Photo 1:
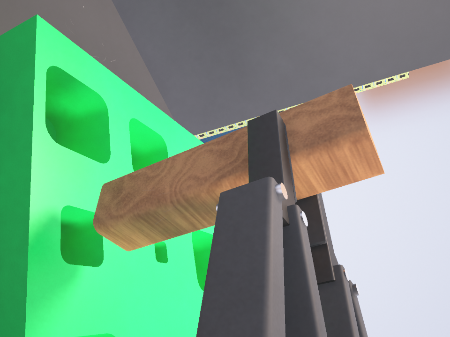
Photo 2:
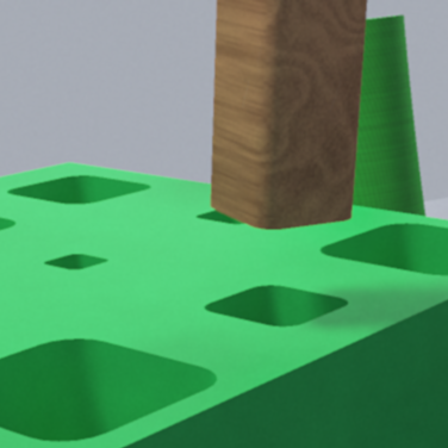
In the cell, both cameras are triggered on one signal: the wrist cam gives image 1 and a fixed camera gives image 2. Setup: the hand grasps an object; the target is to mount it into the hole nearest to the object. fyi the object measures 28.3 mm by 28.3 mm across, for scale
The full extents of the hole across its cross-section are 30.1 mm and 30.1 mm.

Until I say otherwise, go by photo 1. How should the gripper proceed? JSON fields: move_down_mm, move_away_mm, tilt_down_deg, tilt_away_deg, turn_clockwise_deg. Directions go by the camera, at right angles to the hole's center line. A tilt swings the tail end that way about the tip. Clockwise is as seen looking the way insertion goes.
{"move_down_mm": 4.1, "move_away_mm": 2.3, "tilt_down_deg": 1, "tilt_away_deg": 4, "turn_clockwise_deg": -19}
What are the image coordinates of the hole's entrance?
(83, 236)
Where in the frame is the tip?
(118, 216)
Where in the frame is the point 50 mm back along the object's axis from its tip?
(204, 186)
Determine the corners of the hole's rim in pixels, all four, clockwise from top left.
(60, 202), (101, 214), (104, 267), (60, 263)
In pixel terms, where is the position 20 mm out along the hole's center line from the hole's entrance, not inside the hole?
(114, 226)
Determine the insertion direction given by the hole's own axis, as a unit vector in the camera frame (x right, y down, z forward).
[-0.90, 0.30, 0.32]
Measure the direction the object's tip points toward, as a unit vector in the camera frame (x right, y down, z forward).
[-0.87, 0.32, 0.38]
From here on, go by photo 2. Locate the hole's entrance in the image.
(276, 304)
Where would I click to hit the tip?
(280, 211)
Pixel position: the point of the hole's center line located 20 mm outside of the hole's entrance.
(276, 228)
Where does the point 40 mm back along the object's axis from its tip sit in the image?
(288, 46)
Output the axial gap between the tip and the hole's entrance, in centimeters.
2.55 cm
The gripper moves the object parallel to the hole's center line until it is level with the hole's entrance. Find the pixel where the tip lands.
(280, 310)
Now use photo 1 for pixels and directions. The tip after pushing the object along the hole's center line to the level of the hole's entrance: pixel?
(77, 229)
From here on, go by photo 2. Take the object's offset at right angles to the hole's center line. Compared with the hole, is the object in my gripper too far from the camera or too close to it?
It's too close to the camera.
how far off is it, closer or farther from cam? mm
closer, 4.6 mm
